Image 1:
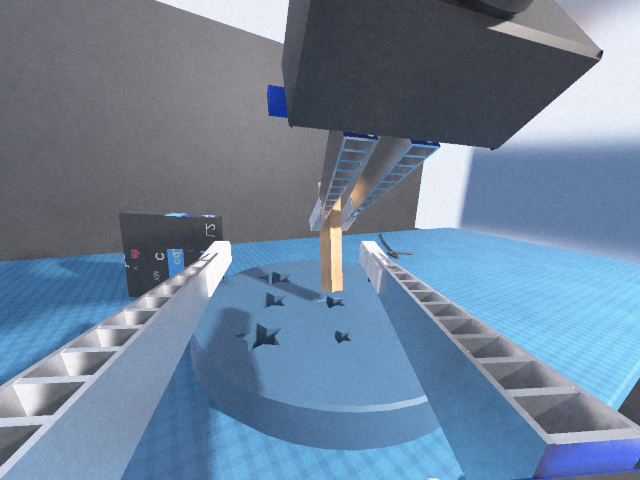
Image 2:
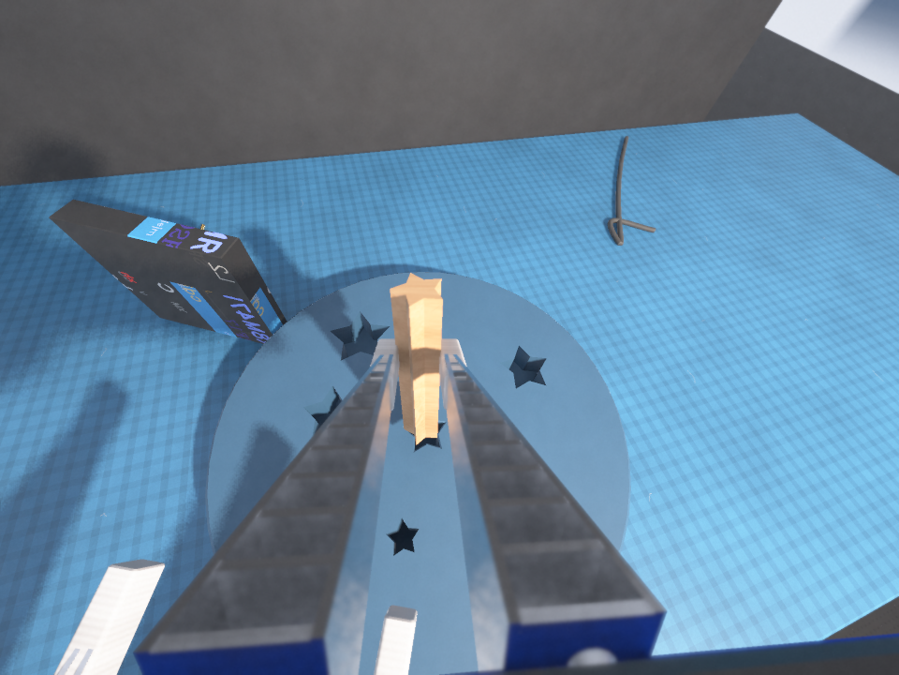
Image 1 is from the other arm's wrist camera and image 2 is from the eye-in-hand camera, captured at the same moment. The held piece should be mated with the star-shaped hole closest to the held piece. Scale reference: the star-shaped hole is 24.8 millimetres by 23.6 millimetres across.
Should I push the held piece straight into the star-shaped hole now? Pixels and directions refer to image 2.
No. Swing the held piece's tail end 12° toward the camera, pivoting on its tip. Roll it 13° clockwise, as seen from its tail end. Shift the held piece 0.0020 m right and 0.0026 m away from the camera. Then slide it straight in.
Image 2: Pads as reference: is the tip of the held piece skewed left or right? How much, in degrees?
1° right
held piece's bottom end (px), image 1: [331, 289]
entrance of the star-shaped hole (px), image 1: [332, 301]
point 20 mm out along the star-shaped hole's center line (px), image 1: [333, 282]
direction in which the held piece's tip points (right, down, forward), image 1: [0.03, 1.00, 0.03]
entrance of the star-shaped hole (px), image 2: [425, 431]
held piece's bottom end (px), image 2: [422, 428]
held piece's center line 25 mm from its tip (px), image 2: [421, 404]
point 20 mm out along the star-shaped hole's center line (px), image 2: [426, 420]
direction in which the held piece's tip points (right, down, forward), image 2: [-0.05, 0.70, 0.71]
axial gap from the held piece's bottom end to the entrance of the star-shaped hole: 0.0134 m
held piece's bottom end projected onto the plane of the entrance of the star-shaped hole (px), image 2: [422, 435]
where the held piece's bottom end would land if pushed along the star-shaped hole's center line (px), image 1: [330, 302]
